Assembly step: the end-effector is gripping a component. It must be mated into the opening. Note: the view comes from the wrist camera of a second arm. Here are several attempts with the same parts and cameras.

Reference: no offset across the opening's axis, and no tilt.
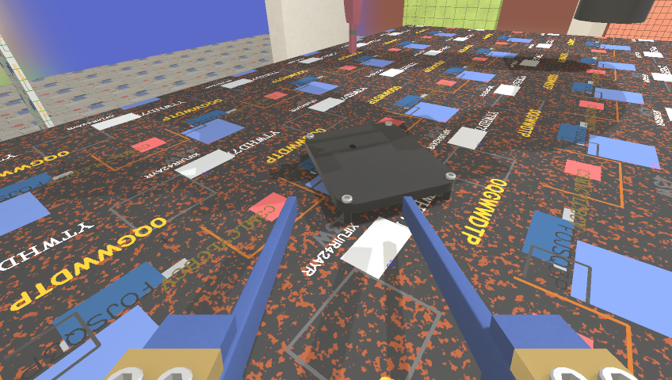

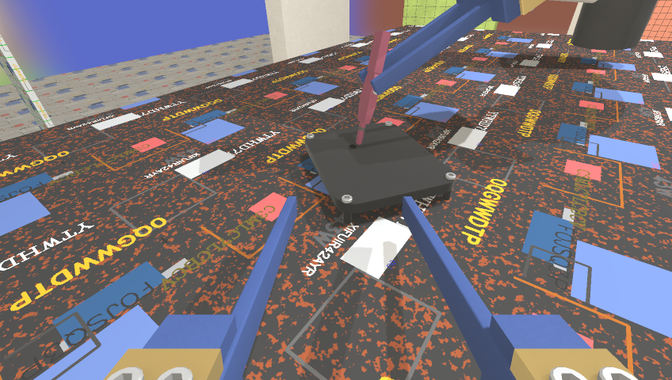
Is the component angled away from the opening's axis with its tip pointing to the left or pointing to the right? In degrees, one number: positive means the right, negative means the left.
-12
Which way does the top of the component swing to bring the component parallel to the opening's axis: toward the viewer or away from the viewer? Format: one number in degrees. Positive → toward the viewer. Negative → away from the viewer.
15
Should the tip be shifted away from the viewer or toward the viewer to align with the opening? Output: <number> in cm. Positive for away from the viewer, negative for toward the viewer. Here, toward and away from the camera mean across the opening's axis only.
-0.18
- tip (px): (358, 144)
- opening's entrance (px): (352, 146)

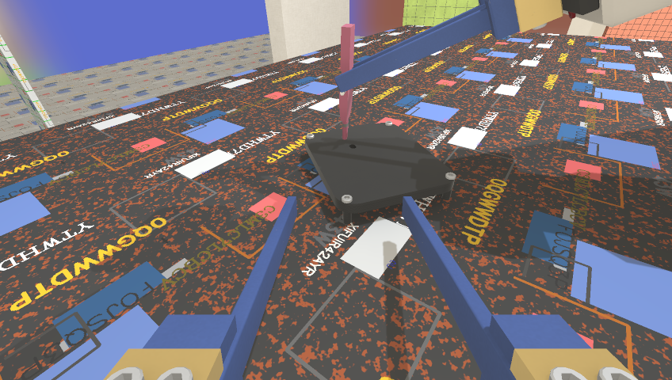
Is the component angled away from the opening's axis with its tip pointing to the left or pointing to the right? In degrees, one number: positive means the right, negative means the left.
-2
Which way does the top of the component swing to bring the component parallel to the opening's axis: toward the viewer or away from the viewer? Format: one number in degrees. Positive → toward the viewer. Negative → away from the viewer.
-2
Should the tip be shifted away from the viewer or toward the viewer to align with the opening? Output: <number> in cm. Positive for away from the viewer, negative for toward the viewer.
-0.63
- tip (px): (344, 138)
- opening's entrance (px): (352, 146)

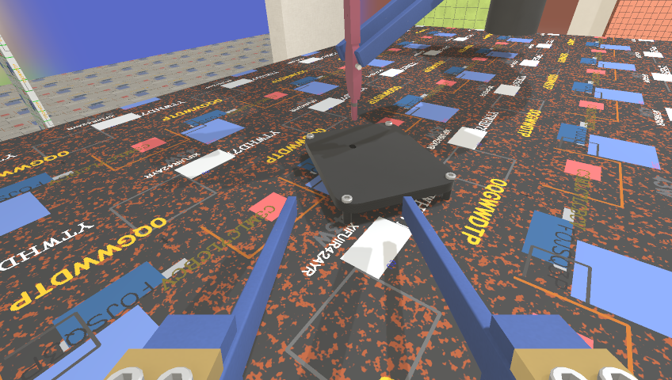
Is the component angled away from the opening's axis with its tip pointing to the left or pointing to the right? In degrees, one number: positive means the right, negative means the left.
2
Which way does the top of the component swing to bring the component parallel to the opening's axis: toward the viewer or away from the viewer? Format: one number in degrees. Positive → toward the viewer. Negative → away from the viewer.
-2
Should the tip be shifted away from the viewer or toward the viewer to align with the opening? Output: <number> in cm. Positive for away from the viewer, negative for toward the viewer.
-0.19
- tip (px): (354, 119)
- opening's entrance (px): (352, 146)

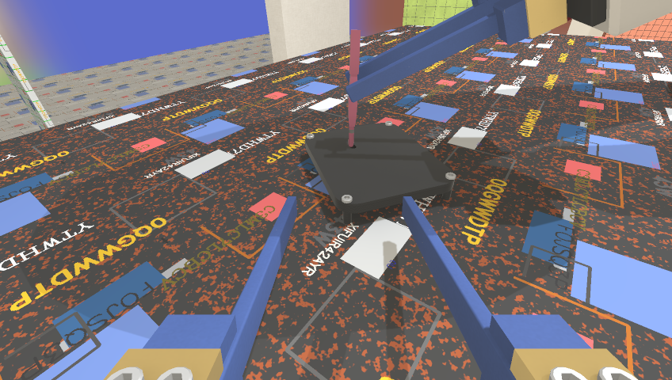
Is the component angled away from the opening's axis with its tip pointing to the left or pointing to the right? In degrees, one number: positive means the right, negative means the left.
-2
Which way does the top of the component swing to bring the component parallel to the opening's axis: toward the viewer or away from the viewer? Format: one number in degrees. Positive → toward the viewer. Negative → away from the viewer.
7
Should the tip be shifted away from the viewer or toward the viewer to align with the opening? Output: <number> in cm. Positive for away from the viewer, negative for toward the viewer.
0.06
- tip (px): (350, 145)
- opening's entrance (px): (352, 146)

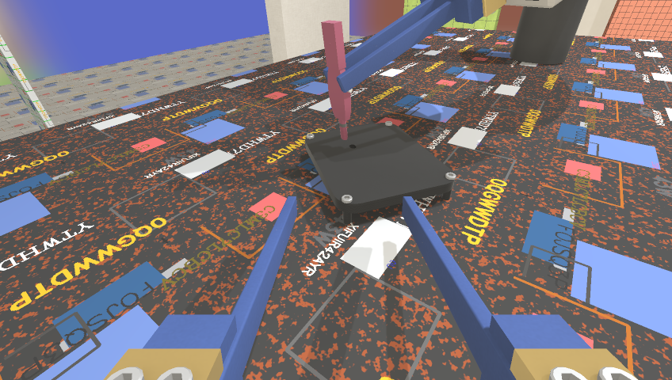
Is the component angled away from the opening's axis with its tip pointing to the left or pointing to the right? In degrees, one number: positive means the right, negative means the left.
5
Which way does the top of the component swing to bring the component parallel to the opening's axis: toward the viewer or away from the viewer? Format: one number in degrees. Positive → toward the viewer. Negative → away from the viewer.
-2
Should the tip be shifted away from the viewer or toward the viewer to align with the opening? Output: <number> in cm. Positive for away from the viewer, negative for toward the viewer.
0.16
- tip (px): (344, 139)
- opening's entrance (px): (352, 146)

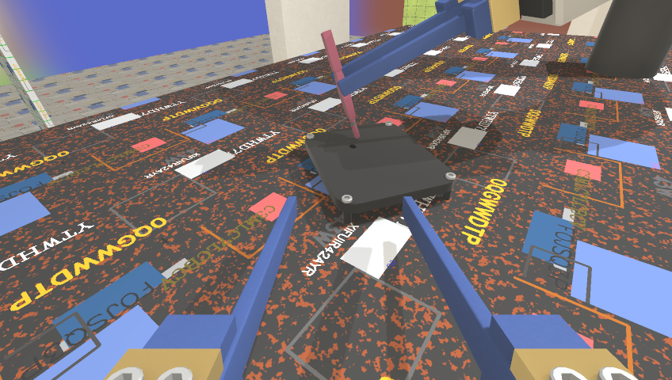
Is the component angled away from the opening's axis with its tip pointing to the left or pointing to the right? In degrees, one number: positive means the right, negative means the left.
17
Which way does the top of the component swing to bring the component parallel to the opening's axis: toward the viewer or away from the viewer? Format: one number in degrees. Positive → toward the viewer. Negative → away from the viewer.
10
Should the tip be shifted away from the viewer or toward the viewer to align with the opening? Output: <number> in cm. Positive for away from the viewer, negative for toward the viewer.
-1.12
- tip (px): (357, 137)
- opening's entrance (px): (352, 146)

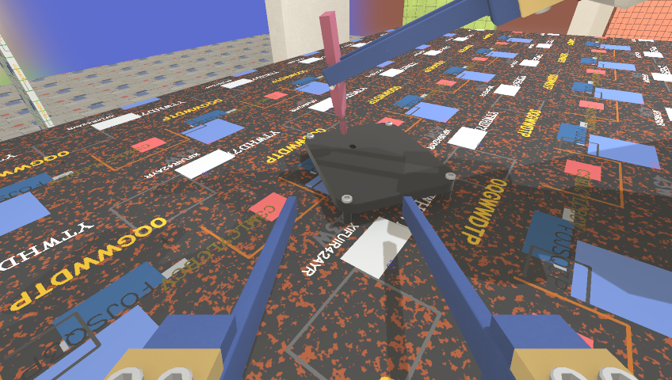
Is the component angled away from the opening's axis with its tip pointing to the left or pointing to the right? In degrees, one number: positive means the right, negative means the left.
6
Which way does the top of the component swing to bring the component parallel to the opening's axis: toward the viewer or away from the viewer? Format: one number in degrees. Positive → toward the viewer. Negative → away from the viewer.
-5
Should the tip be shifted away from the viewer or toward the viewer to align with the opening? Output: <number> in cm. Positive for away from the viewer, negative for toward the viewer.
0.21
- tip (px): (344, 133)
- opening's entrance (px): (352, 146)
